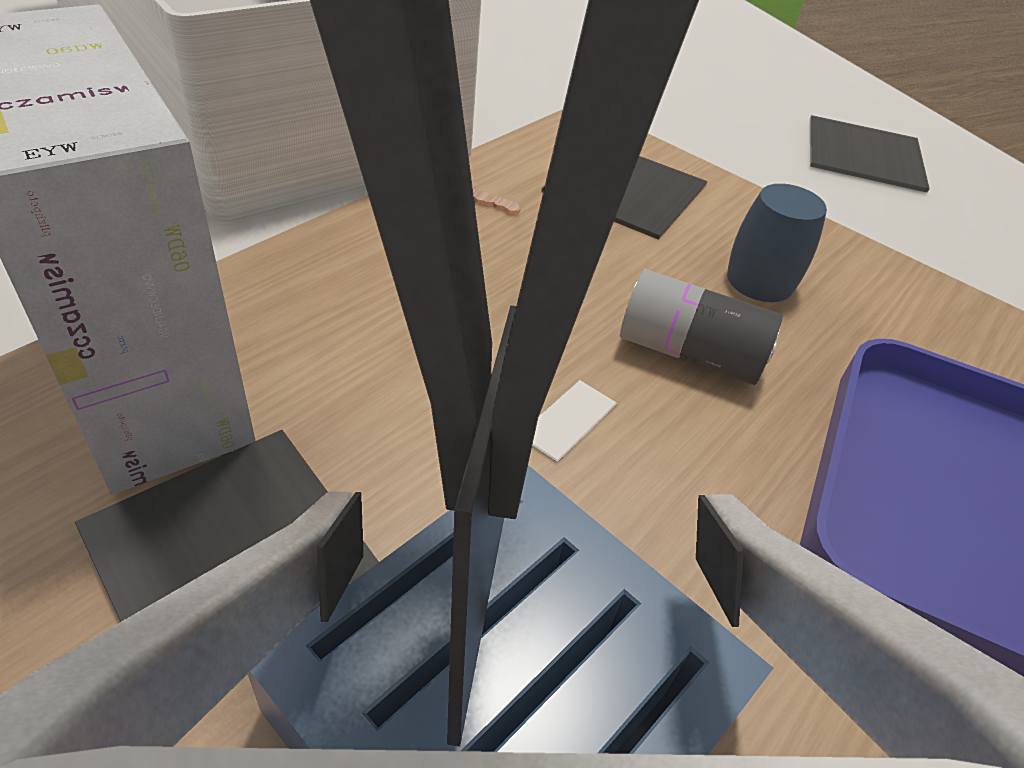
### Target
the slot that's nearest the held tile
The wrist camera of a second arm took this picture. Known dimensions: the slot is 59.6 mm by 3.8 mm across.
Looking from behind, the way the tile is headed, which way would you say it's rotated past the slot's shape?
Counterclockwise.
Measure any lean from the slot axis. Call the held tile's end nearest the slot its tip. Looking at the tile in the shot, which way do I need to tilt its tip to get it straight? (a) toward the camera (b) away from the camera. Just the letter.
b
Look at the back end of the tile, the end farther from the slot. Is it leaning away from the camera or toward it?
Away
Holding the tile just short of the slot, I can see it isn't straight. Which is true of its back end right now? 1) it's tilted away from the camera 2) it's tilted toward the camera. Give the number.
1
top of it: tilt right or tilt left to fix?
right
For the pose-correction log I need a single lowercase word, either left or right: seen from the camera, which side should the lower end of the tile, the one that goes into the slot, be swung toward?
left
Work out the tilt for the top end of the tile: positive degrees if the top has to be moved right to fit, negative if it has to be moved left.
+3°
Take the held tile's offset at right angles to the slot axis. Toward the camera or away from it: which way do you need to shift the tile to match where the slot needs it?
Away
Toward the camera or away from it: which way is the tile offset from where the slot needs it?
Toward
